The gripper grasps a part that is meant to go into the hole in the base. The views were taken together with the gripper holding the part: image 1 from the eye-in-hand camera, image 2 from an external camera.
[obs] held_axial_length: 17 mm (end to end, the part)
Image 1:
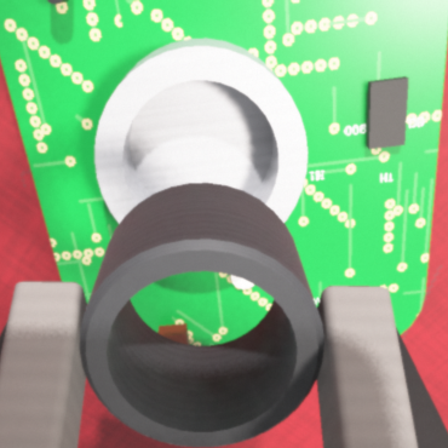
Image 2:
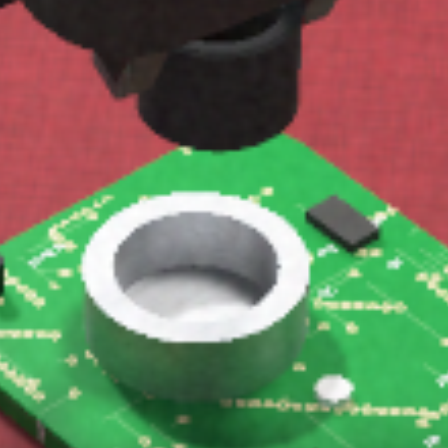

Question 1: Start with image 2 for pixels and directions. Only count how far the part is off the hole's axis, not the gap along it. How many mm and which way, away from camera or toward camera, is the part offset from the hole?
3 mm toward the camera.
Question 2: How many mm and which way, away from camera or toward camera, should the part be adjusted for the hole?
3 mm away from the camera.
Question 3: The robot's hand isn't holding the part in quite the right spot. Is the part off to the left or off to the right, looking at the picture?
It's off to the right.
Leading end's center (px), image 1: (202, 280)
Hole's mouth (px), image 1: (201, 165)
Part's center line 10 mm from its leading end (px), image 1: (202, 322)
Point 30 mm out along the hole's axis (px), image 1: (198, 234)
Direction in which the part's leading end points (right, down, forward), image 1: [0.00, -0.55, 0.84]
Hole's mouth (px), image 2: (196, 265)
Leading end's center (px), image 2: (217, 100)
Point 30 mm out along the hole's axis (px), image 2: (198, 108)
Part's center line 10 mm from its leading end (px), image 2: (218, 43)
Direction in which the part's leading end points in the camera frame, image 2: [0.03, 0.70, 0.71]
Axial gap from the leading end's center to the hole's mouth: 34 mm
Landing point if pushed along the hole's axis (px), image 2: (213, 280)
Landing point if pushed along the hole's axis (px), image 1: (203, 190)
